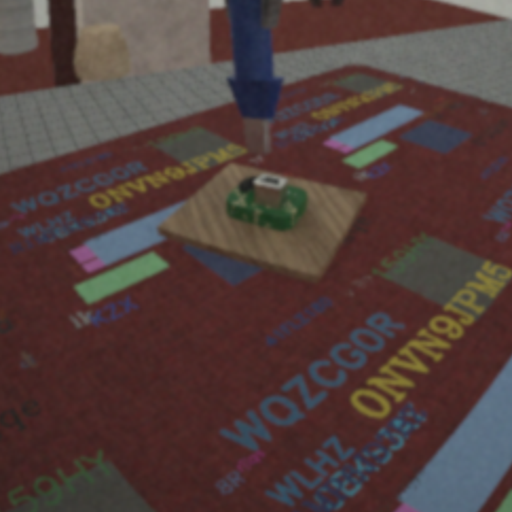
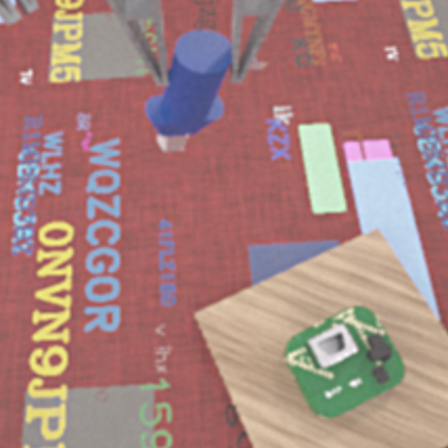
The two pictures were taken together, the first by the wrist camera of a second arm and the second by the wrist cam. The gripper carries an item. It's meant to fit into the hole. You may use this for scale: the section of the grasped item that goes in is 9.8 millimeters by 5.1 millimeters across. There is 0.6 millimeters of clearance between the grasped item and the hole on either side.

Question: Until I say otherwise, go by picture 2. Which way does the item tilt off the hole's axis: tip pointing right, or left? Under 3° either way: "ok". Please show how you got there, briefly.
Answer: Tip at (172, 144)
50 mm back along its center line: (199, 66)
If it were straight, that would be at (161, 57)
The difference has a component of 37.9 px right
At about 3.73 px/mm, that's 37.9 / 3.73 = 10.2 mm
Its rear end leans asin(10.2 / 50) = 12° that way, so its tip points left
Answer: Left
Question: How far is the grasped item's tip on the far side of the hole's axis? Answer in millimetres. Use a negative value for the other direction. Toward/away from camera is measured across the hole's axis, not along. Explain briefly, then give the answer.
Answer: Picture 2: tip at (172, 144), hole at (333, 345)
Picture 1: tip at (260, 151), hole at (271, 180)
Let g be the gap along the axis, d the offset away from picture 2's camera, and s the offset to the right in picture 2
s ≈ -73.3 mm
In picture 2 it looks -4.2 mm out along the axis: 0.24 g + 0.75 d + 0.62 s = -4.2
In picture 1 it looks 10.3 mm out along the axis: 0.87 g - 0.2 d + 0.45 s = 10.3
Solving: g = 58.1 mm, d = 36.4 mm
Answer: 36.4
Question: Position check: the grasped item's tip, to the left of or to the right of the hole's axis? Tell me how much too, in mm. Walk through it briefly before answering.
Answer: Tip at (172, 144), hole at (333, 345)
Gap along the axis ≈ 58.2 mm
Pushed straight in, it lands at (179, 206)
Its miss has a component of 183.5 px left
Scale that way ≈ 2.5 px/mm
Offset = 183.5 / 2.5 = 73.4 mm
Answer: 73.4 mm left
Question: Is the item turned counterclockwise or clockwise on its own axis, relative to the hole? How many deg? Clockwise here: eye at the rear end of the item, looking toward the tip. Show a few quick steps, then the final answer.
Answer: Across its tip, its midline runs from (158, 145) to (185, 143)
Matched to the hole, that would run from (159, 148) to (184, 140)
So it's rolled about 15° clockwise
Answer: 15° clockwise
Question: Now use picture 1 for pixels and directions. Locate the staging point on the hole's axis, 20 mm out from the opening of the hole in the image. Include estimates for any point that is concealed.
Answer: (271, 147)
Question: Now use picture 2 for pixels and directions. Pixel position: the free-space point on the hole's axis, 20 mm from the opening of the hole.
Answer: (344, 336)
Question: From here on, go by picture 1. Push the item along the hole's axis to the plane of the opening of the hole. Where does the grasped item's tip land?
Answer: (261, 277)
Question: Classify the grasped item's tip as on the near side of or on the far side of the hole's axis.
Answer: Near side
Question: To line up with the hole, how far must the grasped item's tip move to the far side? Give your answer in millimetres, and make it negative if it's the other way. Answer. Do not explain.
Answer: 81.7
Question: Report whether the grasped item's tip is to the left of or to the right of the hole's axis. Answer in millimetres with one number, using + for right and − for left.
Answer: -4.6
